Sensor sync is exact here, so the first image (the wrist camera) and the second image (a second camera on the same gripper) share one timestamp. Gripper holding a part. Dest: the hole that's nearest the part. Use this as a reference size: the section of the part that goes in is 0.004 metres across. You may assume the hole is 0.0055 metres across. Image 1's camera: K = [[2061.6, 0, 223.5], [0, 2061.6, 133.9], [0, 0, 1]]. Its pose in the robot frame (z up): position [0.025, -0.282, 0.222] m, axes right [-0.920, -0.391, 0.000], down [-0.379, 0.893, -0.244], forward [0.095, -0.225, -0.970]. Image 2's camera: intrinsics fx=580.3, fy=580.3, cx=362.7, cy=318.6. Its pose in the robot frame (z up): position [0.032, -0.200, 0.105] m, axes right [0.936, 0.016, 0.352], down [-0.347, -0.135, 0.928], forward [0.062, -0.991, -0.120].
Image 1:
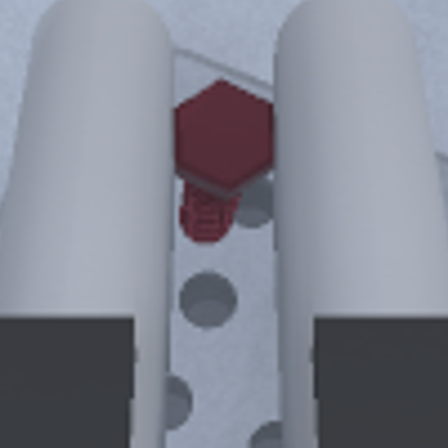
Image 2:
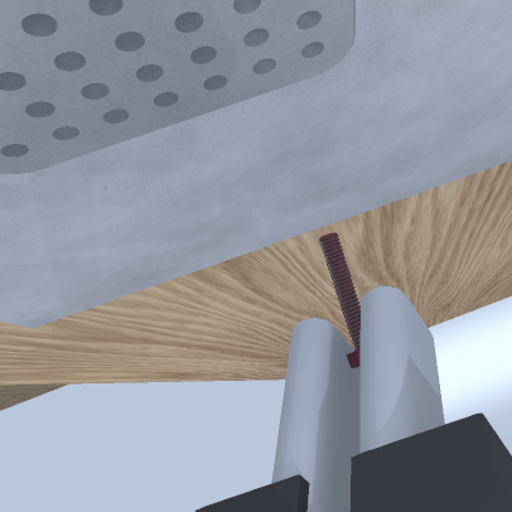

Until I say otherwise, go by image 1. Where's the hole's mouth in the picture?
(208, 300)

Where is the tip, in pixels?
(205, 219)

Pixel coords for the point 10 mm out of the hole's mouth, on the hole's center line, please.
(207, 281)

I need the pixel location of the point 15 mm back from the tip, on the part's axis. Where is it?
(216, 172)

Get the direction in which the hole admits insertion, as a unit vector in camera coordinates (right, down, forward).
[0.00, 0.24, 0.97]

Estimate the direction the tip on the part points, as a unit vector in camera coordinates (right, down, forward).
[-0.06, 0.24, 0.97]

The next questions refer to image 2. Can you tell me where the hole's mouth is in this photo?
(256, 37)

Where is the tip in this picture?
(328, 236)

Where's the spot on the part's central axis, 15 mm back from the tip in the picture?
(351, 309)

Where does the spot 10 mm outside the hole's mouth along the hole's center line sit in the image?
(272, 80)

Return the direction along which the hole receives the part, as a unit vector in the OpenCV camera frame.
[-0.35, -0.93, 0.12]

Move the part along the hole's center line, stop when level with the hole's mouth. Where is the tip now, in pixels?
(251, 34)

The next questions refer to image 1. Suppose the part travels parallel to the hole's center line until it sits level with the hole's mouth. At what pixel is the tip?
(209, 316)

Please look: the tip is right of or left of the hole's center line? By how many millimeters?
0 mm

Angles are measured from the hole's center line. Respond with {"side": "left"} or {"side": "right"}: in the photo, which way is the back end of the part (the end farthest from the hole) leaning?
{"side": "right"}

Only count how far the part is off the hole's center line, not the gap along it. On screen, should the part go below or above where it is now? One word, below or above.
above

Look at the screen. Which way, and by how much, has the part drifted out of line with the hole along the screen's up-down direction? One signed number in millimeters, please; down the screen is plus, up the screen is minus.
+2 mm
